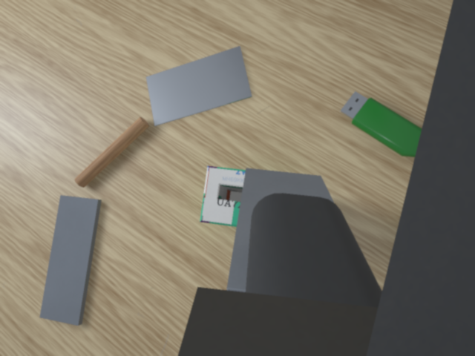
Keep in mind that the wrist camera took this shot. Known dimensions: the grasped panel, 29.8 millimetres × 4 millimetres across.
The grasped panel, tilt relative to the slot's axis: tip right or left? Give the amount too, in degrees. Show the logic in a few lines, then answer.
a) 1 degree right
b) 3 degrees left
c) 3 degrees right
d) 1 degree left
Tip at (282, 176)
10 mm back along its center line: (284, 184)
If it were straight, that would be at (282, 172)
The difference has a component of 1.3 px right
At about 2.7 px/mm, that's 1.3 / 2.7 = 0.5 mm
Its back end leans asin(0.5 / 10) = 3° that way, so its tip points left
=> b
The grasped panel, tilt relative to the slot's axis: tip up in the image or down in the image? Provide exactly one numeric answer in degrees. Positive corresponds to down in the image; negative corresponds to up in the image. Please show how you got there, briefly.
Tip at (282, 176)
10 mm back along its center line: (284, 184)
If it were straight, that would be at (282, 172)
The difference has a component of 11.3 px down in the image
At about 2.66 px/mm, that's 11.3 / 2.66 = 4.2 mm
Its back end leans asin(4.2 / 10) = 25° that way, so its tip points up in the image
=> -25
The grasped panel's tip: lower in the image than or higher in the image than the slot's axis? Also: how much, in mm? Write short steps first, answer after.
Tip at (282, 176), slot at (255, 196)
Gap along the axis ≈ 9.1 mm
Pushed straight in, it lands at (282, 179)
Its miss has a component of 16.6 px up in the image
Scale that way ≈ 2.35 px/mm
Offset = 16.6 / 2.35 = 7.1 mm
=> Higher, 7.1 mm
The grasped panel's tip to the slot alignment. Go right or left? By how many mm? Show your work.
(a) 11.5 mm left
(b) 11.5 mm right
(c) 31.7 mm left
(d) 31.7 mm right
Tip at (282, 176), slot at (255, 196)
Gap along the axis ≈ 9.1 mm
Pushed straight in, it lands at (282, 179)
Its miss has a component of 27.3 px right
Scale that way ≈ 2.37 px/mm
Offset = 27.3 / 2.37 = 11.5 mm
=> a
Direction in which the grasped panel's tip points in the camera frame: [0.07, -0.30, 0.95]
